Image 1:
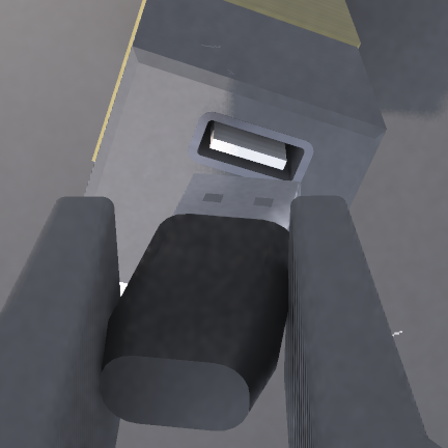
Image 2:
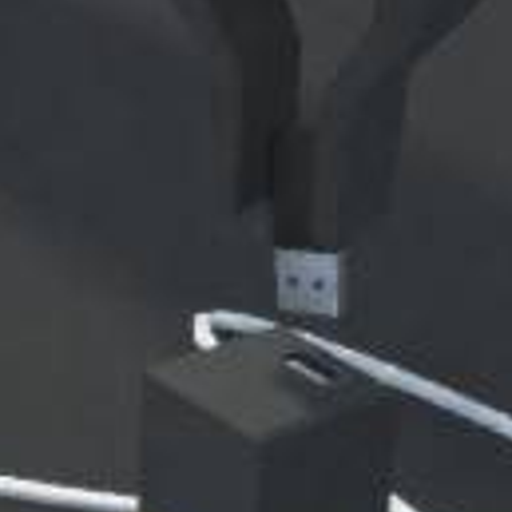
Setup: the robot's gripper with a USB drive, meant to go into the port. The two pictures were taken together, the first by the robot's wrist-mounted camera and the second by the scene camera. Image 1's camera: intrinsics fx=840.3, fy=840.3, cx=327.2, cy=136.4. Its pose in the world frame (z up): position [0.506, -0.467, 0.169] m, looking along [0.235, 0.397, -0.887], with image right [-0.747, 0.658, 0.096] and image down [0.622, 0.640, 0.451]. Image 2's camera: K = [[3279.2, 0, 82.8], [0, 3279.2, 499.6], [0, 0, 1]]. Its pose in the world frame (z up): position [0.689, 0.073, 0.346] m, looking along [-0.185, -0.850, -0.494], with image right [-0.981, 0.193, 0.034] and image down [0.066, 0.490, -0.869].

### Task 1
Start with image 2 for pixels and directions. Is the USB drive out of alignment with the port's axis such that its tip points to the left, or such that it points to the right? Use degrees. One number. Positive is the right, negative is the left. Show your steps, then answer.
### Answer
Tip at (313, 309)
30 mm back along its center line: (304, 146)
If it were straight, that would be at (325, 154)
The difference has a component of 21.8 px to the left
At about 5.76 px/mm, that's 21.8 / 5.76 = 3.8 mm
Its tail end leans asin(3.8 / 30) = 7° that way, so its tip points to the right
=> 7

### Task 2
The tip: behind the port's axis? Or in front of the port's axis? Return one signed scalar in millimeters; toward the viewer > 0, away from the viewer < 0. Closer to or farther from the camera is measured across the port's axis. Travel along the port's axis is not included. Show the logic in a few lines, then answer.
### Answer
Image 2: tip at (313, 309), port at (311, 366)
Image 1: tip at (247, 194), port at (251, 151)
Let g be the gap along the axis, d the offset away from image 2's camera, and s the offset to the right in image 2
s ≈ -0.4 mm
In image 2 it looks 10.1 mm out along the axis: 0.89 g + 0.45 d = 10.1
In image 1 it looks 4.8 mm out along the axis: 0.47 g - 0.8 d - 0.38 s = 4.8
Solving: g = 11.0 mm, d = 0.7 mm
=> -0.7

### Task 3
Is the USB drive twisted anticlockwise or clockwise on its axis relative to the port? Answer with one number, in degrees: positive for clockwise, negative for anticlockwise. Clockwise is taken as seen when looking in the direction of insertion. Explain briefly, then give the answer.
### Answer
Across its tip, its midline runs from (284, 306) to (343, 313)
Matched to the port, that would run from (291, 303) to (336, 316)
So it's rolled about 19° anticlockwise
=> -19

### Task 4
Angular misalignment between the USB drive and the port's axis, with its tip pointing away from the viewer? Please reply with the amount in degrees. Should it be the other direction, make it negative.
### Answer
-8
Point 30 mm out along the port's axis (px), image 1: (256, 304)
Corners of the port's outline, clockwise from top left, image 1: (208, 118), (305, 149), (291, 182), (195, 153)
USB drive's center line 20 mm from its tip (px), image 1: (210, 295)
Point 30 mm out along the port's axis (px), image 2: (323, 214)
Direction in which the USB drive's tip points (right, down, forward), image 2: [0.08, 0.93, 0.36]
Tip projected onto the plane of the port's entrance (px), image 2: (309, 364)
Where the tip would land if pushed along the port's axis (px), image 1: (246, 148)

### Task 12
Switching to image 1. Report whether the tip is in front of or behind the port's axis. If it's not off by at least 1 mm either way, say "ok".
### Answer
ok
